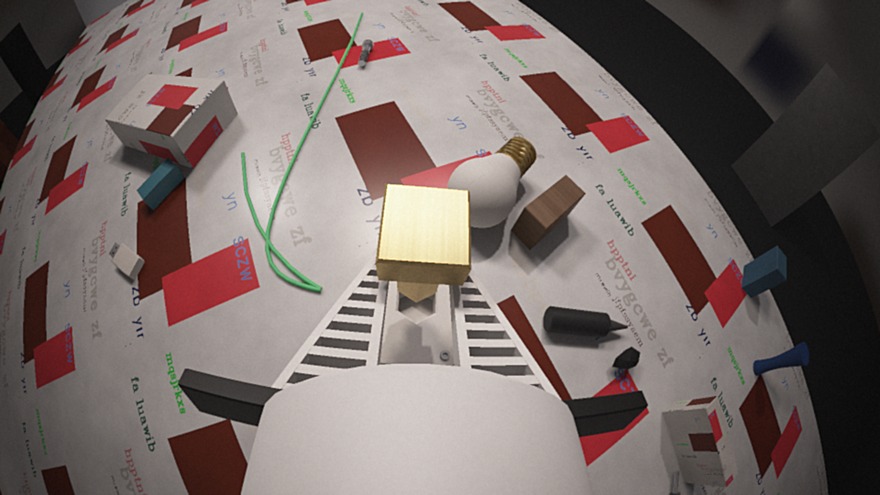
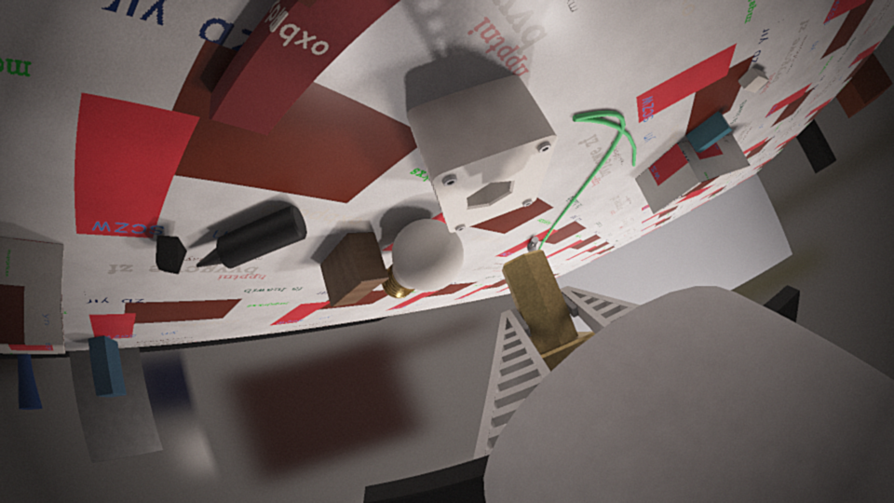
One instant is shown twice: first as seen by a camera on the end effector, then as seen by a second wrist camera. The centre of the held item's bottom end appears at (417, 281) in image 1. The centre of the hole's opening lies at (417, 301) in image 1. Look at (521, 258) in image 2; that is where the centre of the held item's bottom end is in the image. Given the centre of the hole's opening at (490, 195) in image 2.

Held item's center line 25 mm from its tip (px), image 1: (420, 259)
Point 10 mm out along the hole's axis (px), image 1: (418, 295)
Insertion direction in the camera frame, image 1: [-0.11, 0.43, 0.90]
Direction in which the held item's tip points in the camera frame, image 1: [-0.11, 0.43, 0.90]
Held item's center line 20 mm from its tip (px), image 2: (540, 305)
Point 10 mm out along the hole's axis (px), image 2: (499, 216)
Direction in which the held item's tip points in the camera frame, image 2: [-0.34, -0.90, 0.26]
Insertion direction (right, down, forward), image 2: [-0.34, -0.90, 0.26]
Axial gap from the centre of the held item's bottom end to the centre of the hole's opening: 29.1 mm
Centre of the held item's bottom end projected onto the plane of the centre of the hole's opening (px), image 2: (492, 194)
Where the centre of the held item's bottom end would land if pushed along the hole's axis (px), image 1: (414, 300)
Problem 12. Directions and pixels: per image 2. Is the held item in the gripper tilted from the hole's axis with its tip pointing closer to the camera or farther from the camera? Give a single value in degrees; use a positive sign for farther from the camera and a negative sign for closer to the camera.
0.1
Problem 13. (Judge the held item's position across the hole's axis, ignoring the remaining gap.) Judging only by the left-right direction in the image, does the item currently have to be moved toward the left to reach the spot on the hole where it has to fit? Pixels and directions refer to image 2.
Yes
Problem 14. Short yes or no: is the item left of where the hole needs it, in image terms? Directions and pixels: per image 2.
No
